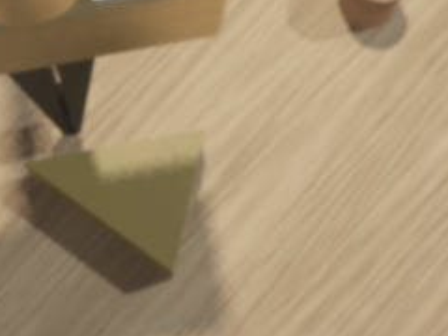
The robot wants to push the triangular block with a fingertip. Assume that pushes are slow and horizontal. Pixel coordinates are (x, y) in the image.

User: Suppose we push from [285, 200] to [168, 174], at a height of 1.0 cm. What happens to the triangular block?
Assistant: It slides, and turns counterclockwise by about 20° (seen from above).
